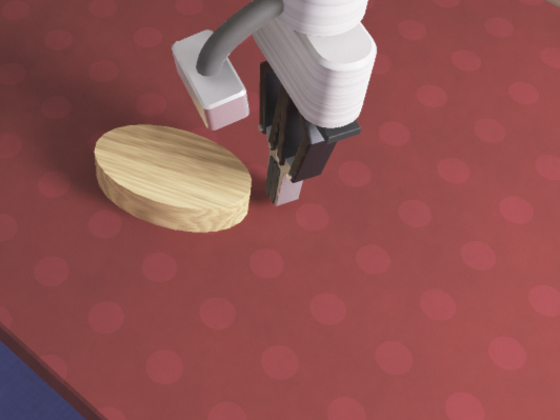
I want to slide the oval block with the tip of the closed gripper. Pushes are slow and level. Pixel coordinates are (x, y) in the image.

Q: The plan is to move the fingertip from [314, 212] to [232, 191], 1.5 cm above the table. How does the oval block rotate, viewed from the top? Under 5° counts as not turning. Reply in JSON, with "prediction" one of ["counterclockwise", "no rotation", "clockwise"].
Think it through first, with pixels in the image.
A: In the image, it goes mostly left.
The center of mass is at [171, 177].
The push's line passes through the center of mass.
Pushing left, through the center of mass, slides it with almost no turn.
Answer: {"prediction": "no rotation"}
